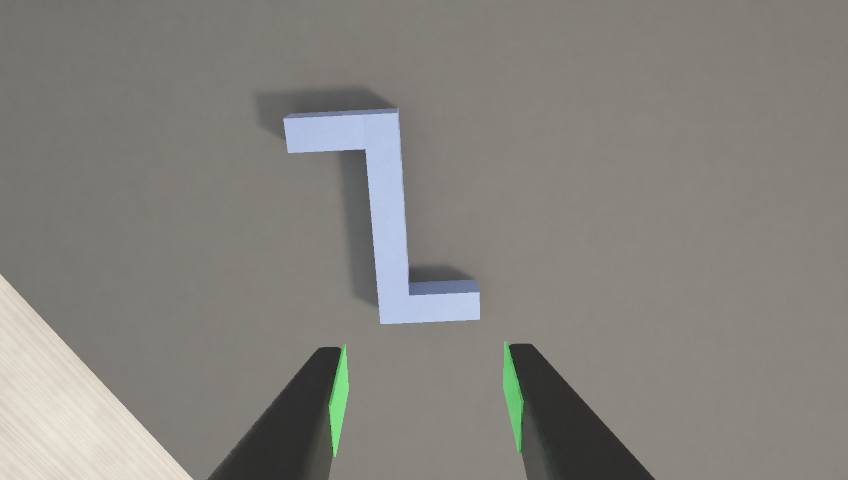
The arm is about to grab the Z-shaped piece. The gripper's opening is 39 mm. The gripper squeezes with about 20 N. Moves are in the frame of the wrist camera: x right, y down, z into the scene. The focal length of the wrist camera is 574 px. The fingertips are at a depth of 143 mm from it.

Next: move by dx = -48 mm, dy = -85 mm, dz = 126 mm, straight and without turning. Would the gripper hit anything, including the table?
Yes.
